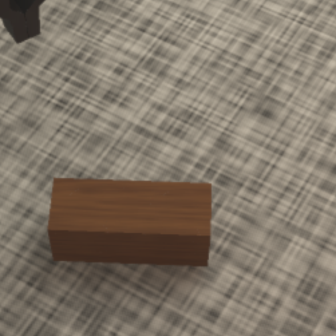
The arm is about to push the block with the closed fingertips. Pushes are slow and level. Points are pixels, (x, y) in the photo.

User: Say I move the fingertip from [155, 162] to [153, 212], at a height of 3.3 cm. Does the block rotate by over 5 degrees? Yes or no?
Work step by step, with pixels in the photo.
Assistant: In the photo, it goes mostly down.
The center of mass is at [131, 222]. Projected to the push's height, it's at [131, 216].
The push's line passes right of the center of mass.
Pushing down, right of the center of mass, turns it clockwise.
Answer: Yes
